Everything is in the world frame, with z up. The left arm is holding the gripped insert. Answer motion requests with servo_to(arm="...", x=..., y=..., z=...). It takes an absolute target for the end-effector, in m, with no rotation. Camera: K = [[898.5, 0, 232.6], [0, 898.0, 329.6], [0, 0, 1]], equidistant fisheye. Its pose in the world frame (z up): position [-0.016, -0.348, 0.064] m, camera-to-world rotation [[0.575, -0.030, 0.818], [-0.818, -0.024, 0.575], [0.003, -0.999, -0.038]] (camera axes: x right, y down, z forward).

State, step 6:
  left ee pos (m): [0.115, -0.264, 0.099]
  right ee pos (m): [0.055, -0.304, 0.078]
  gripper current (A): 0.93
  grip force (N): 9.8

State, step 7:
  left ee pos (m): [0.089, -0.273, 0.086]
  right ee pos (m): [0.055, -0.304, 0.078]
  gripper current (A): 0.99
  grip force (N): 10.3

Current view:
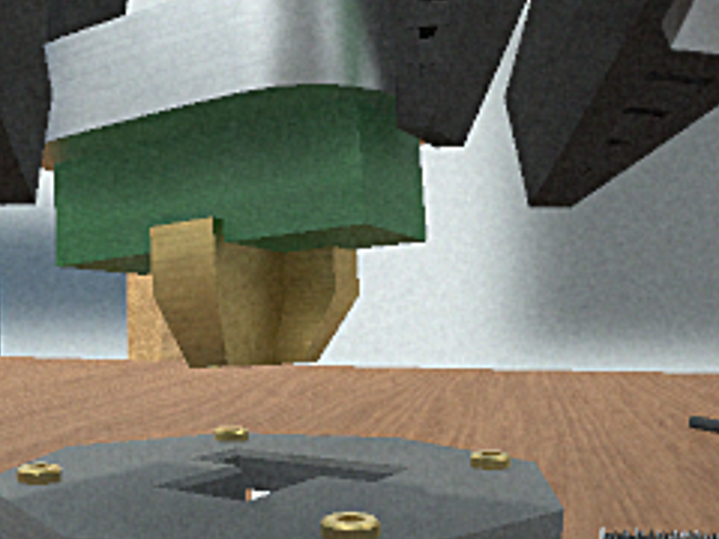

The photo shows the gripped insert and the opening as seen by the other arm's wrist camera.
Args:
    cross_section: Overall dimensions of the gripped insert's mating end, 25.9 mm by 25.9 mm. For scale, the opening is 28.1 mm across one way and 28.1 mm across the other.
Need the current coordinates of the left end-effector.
[0.089, -0.273, 0.086]
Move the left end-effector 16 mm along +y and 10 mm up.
servo_to(arm="left", x=0.089, y=-0.257, z=0.096)
